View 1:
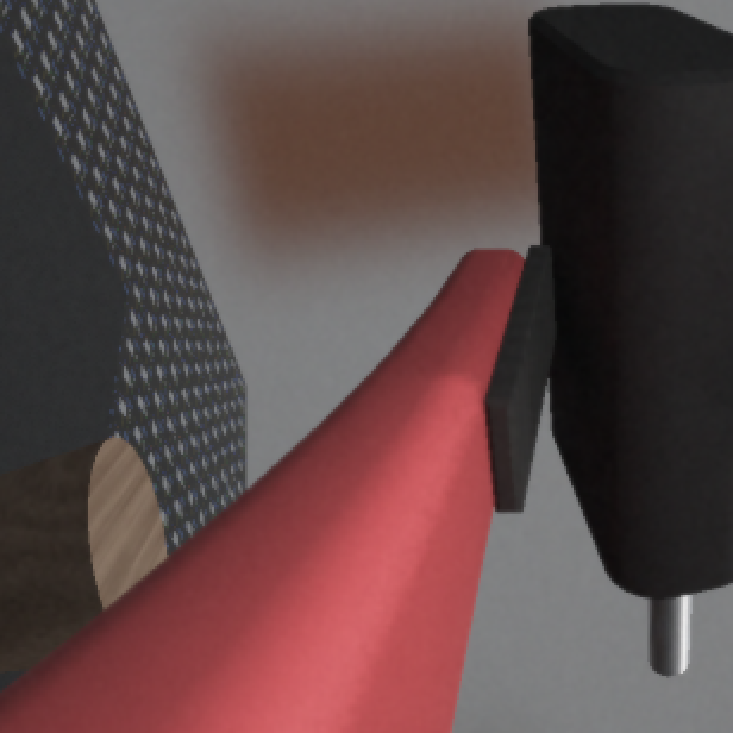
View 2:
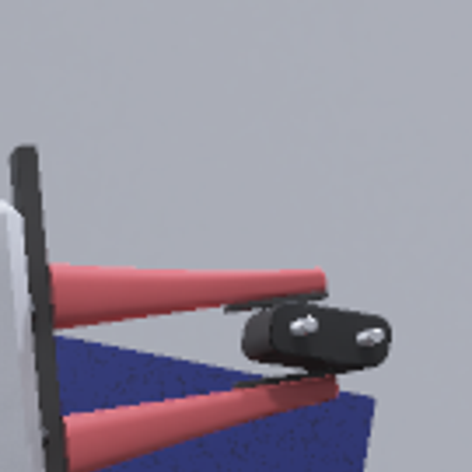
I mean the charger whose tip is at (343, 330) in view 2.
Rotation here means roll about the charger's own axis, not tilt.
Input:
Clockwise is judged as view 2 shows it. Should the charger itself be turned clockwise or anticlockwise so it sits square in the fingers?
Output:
anticlockwise
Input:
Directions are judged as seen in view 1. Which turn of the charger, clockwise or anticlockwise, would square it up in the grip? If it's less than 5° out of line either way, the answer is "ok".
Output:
clockwise
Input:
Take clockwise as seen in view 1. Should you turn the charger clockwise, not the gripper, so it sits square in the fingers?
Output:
yes
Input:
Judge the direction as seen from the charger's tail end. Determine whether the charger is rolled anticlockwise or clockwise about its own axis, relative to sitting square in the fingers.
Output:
anticlockwise
